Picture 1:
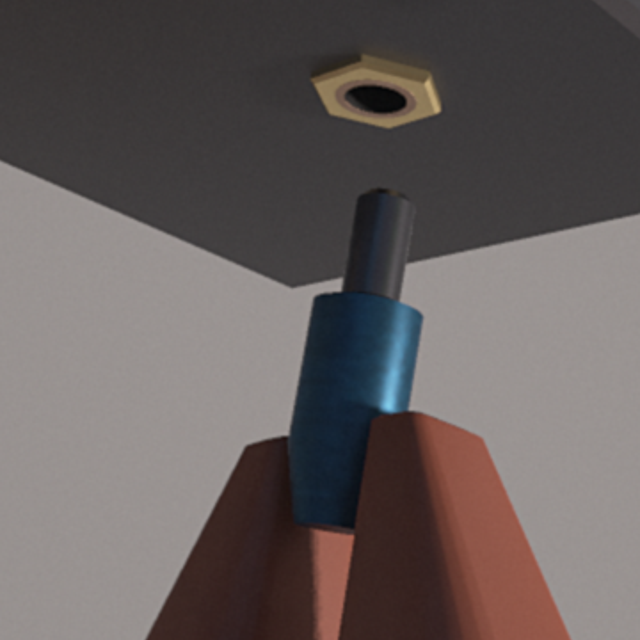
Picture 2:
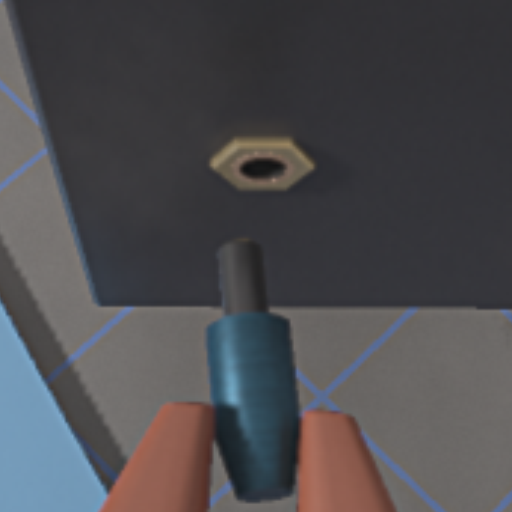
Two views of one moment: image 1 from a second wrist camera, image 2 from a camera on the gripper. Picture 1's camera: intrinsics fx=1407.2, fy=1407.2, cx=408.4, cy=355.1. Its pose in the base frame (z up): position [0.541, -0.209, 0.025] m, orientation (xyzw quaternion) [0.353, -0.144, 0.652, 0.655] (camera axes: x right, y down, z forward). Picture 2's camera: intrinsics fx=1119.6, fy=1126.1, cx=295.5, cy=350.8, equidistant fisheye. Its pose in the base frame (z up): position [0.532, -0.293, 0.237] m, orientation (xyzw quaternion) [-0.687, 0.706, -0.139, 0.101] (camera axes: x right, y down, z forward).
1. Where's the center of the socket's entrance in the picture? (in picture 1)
[375, 99]

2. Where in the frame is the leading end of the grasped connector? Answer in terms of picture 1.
[387, 195]

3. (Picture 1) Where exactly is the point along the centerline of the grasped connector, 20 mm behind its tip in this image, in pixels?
[351, 404]

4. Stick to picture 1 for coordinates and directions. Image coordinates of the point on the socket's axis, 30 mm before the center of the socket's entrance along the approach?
[342, 399]

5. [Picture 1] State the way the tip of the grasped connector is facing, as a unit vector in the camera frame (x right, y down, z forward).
[0.16, -0.96, 0.22]

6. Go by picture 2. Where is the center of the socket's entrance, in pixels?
[263, 168]

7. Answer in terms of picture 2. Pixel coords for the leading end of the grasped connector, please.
[239, 245]

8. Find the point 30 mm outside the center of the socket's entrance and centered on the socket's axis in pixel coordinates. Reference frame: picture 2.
[264, 396]

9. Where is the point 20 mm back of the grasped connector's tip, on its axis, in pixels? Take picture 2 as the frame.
[255, 400]

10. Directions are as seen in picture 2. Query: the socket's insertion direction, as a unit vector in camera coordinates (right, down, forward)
[-0.01, -0.94, 0.34]

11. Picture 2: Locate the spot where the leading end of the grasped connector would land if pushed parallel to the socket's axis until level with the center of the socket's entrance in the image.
[240, 168]

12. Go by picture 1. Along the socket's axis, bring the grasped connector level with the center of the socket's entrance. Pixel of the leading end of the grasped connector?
[398, 92]

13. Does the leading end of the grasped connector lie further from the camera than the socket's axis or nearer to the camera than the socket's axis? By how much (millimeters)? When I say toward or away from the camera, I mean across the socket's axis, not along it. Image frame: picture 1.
2.0 mm nearer

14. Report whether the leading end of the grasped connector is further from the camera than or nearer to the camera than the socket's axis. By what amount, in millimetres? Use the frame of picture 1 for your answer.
2.0 mm nearer

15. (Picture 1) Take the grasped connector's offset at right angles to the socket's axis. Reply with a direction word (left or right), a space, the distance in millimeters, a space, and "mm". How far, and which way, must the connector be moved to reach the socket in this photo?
left 2.1 mm

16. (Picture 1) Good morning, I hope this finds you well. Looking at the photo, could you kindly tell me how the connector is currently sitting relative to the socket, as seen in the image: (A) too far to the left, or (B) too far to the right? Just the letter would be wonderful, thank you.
B

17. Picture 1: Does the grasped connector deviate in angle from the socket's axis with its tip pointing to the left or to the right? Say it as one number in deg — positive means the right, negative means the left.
3.4

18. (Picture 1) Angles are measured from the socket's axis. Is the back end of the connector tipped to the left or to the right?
left

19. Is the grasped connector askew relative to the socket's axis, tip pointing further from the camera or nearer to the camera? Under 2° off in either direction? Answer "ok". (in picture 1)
nearer
